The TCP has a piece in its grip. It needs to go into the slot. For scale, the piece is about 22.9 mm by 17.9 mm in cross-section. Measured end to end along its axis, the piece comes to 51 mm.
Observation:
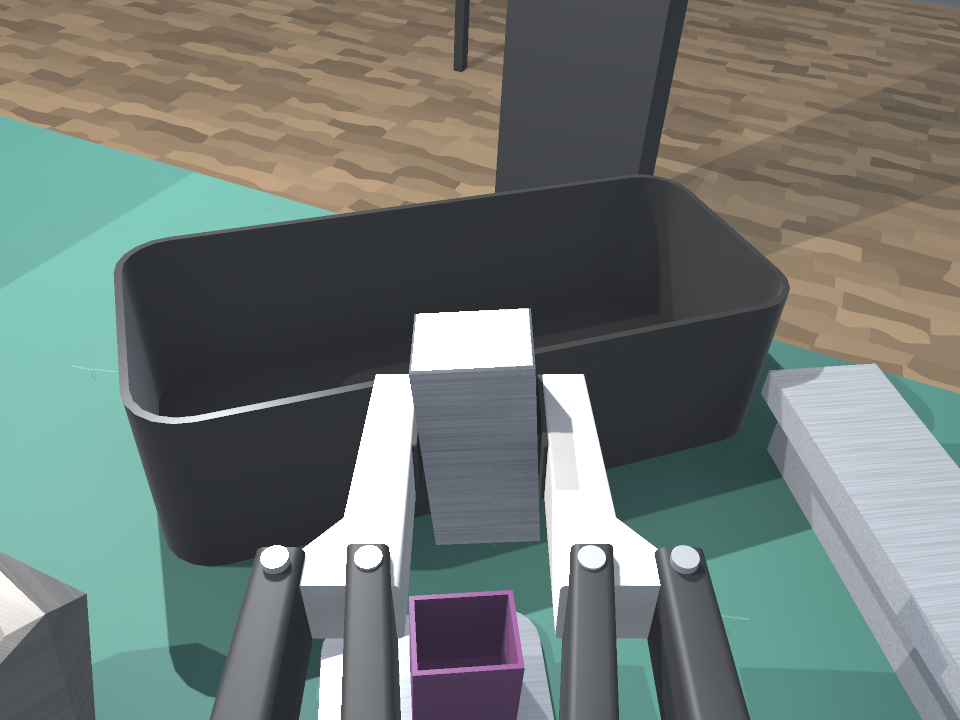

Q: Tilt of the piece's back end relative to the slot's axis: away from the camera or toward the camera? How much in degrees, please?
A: Toward, 1°

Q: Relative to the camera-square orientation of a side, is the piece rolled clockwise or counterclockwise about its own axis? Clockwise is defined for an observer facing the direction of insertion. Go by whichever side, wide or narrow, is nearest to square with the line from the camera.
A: Clockwise

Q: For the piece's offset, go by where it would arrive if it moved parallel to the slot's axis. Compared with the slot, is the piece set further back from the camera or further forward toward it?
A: Further back

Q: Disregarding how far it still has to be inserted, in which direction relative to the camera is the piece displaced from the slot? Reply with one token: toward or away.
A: away

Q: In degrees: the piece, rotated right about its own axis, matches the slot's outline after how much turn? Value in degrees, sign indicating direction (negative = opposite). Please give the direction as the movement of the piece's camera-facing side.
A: +6

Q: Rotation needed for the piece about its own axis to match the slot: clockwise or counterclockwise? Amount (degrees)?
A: Counterclockwise, 6°

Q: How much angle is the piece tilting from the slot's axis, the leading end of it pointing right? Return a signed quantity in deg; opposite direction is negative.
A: +6

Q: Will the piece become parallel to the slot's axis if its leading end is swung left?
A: Yes

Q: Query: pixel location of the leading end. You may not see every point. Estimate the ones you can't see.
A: (487, 512)

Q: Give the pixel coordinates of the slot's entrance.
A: (464, 630)

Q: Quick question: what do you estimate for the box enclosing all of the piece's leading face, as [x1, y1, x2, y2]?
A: [438, 481, 537, 544]

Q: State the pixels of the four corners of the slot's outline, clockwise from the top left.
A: (414, 600), (508, 594), (518, 663), (417, 670)

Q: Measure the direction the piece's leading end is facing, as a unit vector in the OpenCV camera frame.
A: [0.06, 0.76, 0.65]

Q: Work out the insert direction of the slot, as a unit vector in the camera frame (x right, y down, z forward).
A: [-0.05, 0.77, 0.64]

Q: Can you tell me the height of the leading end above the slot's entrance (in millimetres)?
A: 42.0 mm

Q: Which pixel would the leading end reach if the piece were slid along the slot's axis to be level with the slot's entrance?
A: (478, 616)
